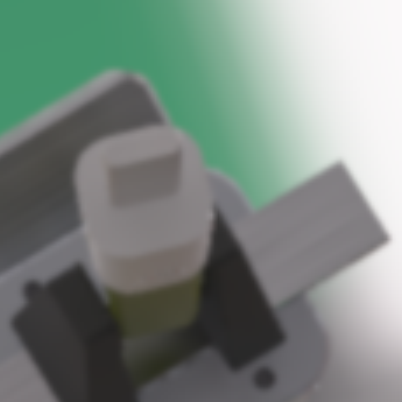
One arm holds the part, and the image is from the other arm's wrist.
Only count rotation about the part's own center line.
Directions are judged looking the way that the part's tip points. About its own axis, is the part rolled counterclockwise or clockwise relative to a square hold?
Counterclockwise

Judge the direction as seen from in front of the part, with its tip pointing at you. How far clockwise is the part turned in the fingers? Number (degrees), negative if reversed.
17

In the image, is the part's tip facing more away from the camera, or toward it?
Toward

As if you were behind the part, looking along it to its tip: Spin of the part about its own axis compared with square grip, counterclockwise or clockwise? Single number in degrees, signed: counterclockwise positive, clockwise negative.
17
